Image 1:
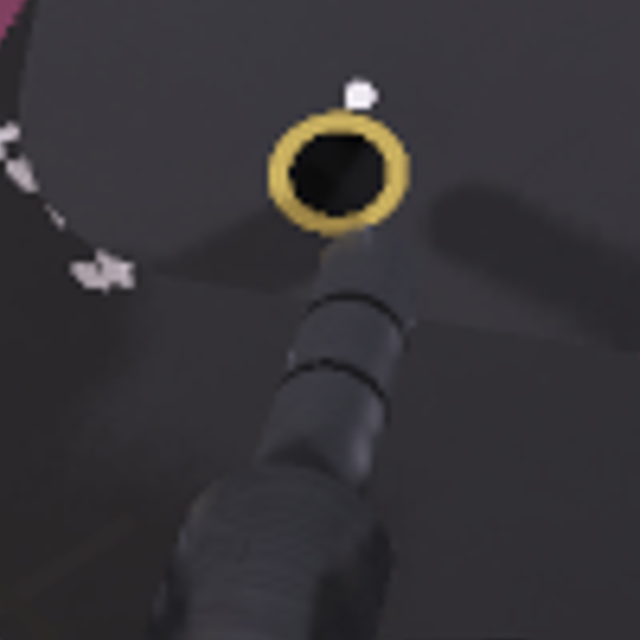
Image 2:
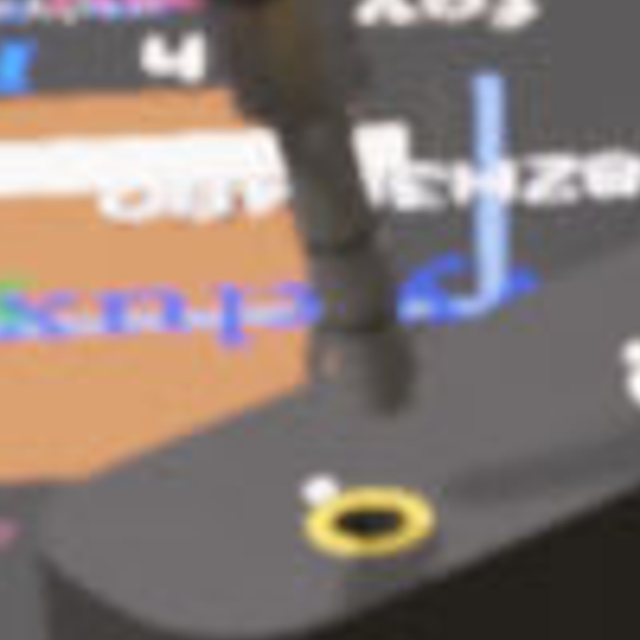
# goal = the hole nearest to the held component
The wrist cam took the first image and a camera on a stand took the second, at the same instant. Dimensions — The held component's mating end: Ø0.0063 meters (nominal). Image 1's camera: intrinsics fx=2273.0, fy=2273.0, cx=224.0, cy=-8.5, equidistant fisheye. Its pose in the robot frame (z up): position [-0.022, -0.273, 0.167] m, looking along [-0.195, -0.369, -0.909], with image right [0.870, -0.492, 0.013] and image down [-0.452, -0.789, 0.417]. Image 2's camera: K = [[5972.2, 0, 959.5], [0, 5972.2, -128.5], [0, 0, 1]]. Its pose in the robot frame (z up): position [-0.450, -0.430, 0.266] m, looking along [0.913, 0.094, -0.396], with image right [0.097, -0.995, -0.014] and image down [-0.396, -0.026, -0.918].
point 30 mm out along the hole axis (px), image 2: (348, 175)
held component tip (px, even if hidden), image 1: (375, 262)
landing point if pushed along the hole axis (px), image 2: (391, 515)
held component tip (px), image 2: (384, 401)
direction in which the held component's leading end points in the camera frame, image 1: [0.20, -0.39, 0.90]

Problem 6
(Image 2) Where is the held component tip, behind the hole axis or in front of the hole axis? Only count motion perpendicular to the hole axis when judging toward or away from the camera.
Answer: behind

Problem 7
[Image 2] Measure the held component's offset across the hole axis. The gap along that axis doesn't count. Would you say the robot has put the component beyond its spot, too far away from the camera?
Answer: Yes

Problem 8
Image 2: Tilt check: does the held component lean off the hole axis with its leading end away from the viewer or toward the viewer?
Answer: away

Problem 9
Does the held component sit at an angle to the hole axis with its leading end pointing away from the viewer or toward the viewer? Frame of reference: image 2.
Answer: away
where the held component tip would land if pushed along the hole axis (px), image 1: (364, 183)

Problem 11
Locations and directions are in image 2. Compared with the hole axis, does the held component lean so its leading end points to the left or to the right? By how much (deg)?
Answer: 9.2 degrees right

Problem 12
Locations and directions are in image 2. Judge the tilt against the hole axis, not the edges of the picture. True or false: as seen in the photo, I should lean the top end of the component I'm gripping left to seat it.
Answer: False
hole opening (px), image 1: (338, 173)
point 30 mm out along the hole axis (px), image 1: (369, 440)
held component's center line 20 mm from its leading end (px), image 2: (329, 194)
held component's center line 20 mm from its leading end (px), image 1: (321, 442)
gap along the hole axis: 1.0 cm
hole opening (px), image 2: (369, 522)
